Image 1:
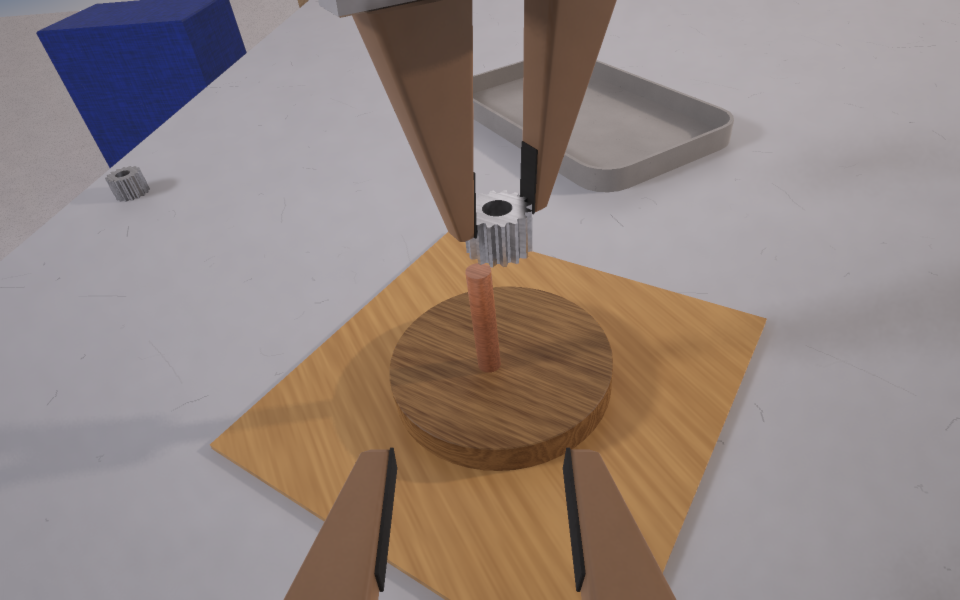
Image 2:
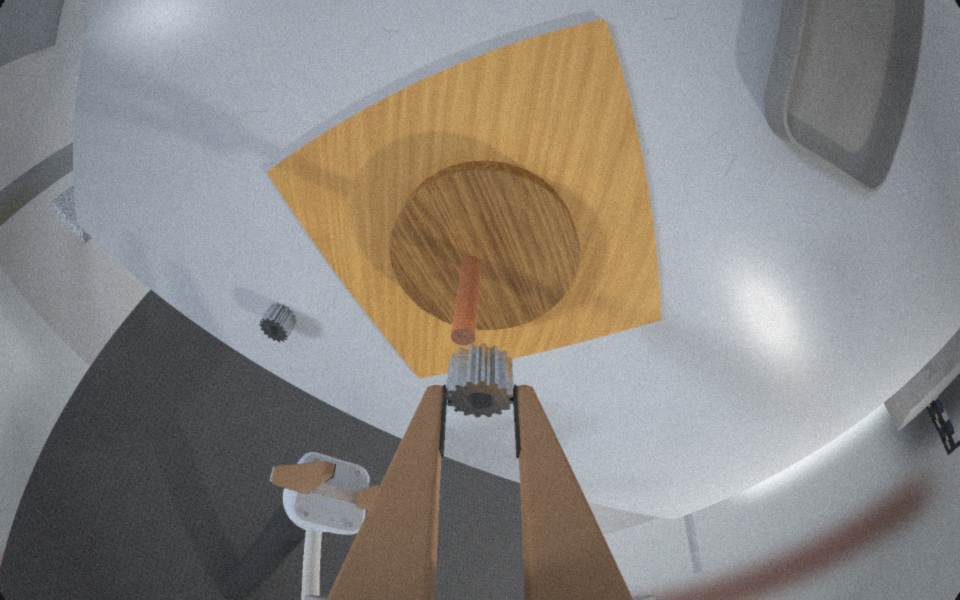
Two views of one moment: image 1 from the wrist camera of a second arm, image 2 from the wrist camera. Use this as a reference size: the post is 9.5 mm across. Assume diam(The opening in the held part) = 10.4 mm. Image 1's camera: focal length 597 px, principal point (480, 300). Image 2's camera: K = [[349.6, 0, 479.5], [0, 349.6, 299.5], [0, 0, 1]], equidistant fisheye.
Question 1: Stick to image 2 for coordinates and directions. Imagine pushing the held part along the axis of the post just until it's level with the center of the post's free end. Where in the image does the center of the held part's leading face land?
(482, 345)

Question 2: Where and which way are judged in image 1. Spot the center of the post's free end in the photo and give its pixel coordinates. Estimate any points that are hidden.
(478, 270)

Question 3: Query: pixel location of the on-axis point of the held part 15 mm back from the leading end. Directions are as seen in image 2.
(479, 397)

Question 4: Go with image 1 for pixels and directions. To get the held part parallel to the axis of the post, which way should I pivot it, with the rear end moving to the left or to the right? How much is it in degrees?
left, 1 degree

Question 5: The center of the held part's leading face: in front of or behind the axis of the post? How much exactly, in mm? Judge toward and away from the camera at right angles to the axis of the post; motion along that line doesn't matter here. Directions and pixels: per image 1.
0 mm

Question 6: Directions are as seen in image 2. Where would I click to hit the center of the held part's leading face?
(481, 364)

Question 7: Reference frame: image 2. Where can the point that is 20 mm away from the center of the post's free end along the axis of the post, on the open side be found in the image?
(458, 379)

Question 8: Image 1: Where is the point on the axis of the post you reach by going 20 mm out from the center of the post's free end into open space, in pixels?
(472, 224)

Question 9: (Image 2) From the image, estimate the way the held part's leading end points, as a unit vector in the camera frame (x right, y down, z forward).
[0.03, -0.66, 0.75]

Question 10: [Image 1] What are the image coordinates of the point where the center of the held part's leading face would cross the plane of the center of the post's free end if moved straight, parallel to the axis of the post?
(501, 268)

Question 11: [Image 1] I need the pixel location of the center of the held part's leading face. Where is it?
(499, 247)

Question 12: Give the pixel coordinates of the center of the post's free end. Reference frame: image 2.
(463, 337)

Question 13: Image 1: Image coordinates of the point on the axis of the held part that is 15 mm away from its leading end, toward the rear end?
(497, 211)
